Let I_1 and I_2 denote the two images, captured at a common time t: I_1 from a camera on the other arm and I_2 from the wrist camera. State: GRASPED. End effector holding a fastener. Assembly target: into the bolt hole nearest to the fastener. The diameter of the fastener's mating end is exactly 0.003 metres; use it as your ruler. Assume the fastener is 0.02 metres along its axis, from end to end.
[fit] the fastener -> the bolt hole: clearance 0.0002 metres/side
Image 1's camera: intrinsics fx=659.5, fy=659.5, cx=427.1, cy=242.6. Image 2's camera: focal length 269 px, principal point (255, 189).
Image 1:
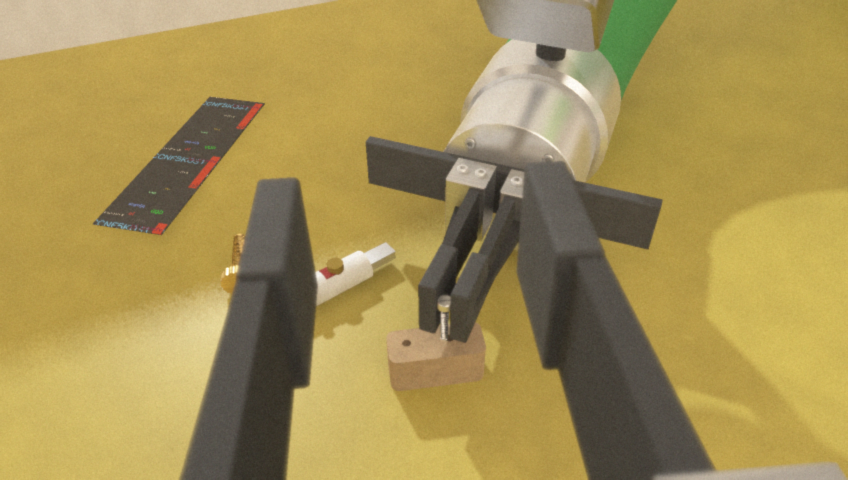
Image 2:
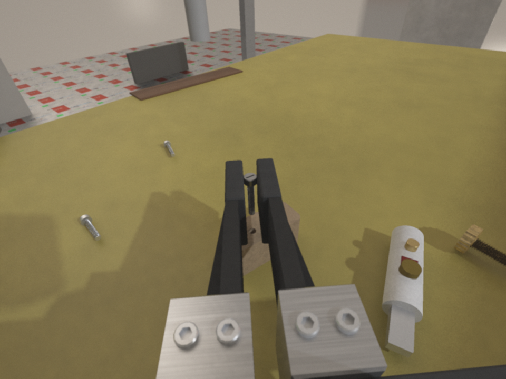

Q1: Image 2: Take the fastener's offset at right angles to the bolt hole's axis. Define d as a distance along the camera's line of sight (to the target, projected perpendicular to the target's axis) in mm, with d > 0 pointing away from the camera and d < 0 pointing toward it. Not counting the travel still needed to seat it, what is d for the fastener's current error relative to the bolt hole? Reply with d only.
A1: 5

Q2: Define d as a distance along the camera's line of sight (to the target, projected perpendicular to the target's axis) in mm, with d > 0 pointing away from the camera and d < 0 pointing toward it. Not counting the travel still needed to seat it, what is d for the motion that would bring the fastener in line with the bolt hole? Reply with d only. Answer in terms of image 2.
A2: -5
